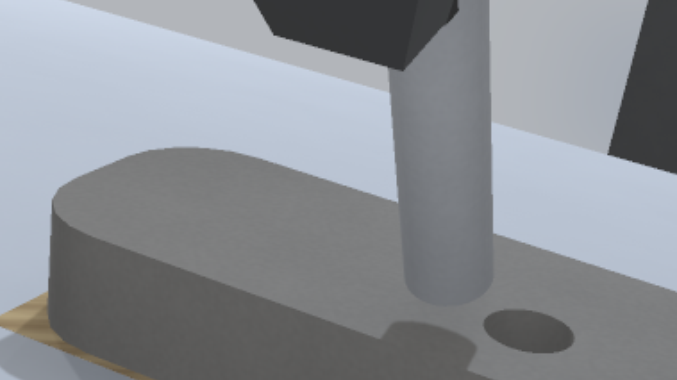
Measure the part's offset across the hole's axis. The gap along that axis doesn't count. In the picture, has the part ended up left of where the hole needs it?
Yes
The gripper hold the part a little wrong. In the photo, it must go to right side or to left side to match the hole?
Right side
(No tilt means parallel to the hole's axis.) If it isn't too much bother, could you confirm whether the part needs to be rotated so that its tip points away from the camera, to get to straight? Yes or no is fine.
No
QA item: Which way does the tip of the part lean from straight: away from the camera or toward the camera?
The tip leans 20° away from the camera.
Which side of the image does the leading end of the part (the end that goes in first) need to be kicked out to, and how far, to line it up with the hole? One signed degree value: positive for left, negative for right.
8°
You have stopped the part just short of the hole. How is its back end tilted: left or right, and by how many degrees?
Left, 8°
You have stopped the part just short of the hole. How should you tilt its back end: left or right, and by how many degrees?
Right, 8°
